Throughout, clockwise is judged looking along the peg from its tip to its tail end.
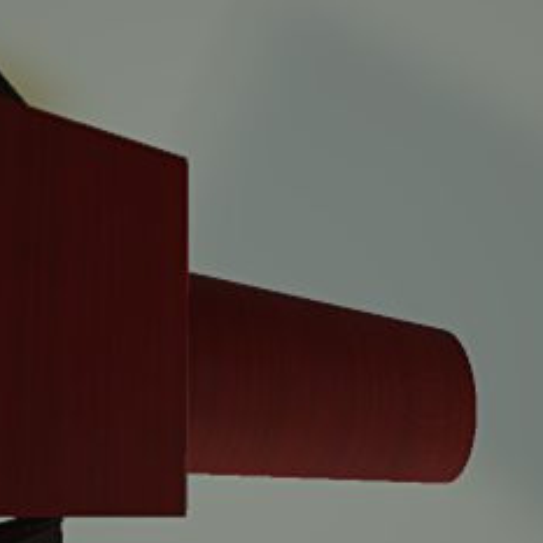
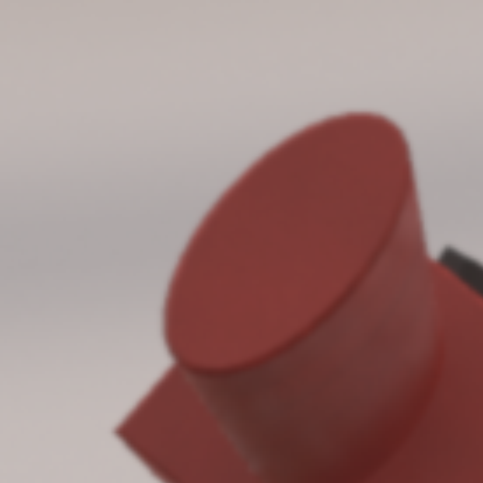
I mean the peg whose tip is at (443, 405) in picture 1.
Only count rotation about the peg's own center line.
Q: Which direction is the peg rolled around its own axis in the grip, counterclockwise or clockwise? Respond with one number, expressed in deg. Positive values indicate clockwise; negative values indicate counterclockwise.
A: 7

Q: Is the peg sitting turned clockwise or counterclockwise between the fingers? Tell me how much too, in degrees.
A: 7° clockwise
